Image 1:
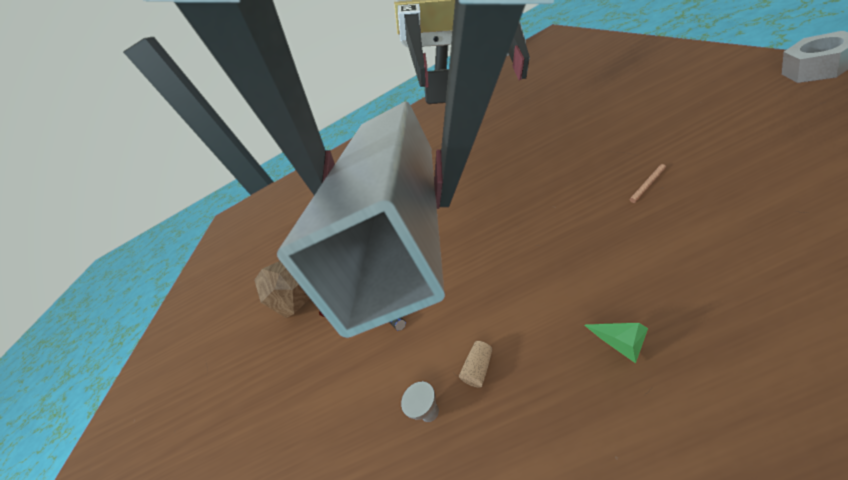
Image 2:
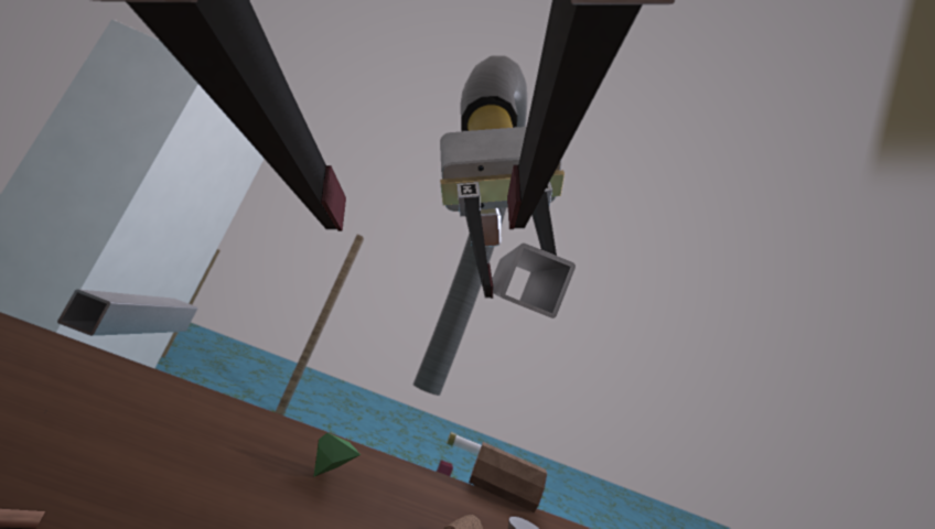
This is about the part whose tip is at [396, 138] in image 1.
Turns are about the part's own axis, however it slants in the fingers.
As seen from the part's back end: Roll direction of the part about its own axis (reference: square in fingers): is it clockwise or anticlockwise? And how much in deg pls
27° anticlockwise

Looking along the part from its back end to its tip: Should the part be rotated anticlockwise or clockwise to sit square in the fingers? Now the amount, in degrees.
27° clockwise
